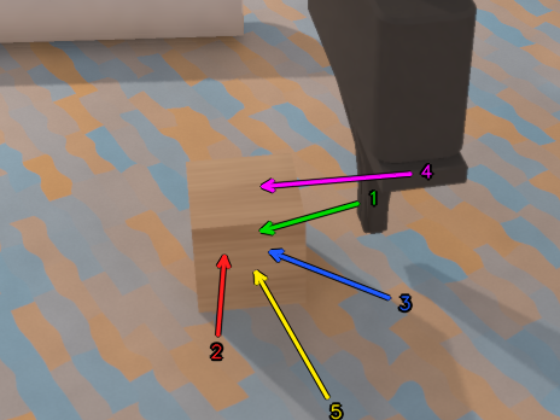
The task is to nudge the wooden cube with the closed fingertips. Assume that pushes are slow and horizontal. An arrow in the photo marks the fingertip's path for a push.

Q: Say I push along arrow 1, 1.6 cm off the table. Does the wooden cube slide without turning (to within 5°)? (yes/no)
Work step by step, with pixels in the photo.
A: The push goes from (357, 203) to (262, 230).
In the photo, it goes mostly left.
The center of mass is at (245, 231).
The push's line passes through the center of mass.
Pushing left, through the center of mass, slides it with almost no turn.
Answer: yes
